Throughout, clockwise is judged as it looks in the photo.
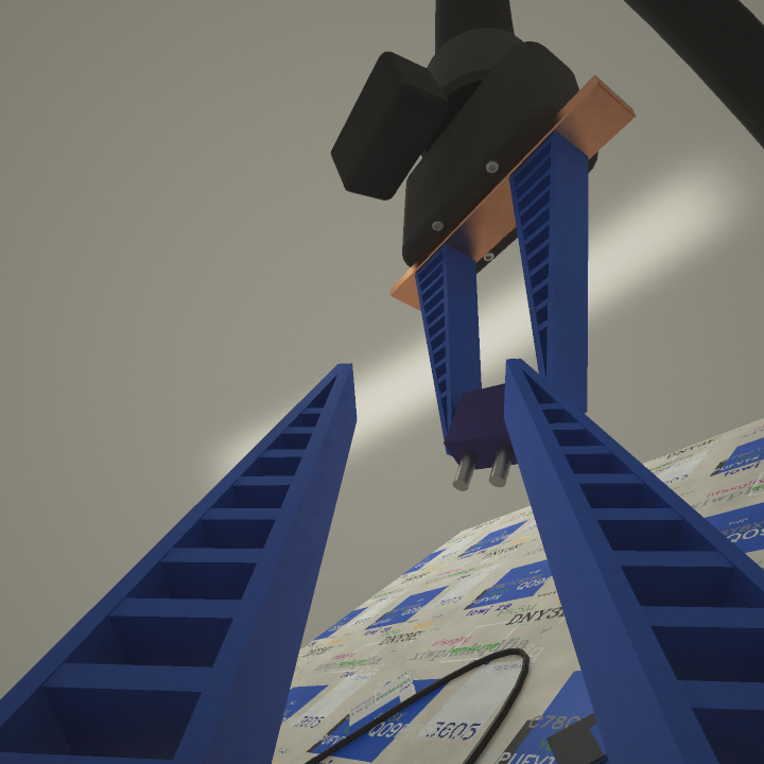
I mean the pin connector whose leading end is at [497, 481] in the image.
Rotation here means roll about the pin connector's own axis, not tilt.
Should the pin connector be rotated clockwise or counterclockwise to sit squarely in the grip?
counterclockwise
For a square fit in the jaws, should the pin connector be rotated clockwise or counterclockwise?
counterclockwise
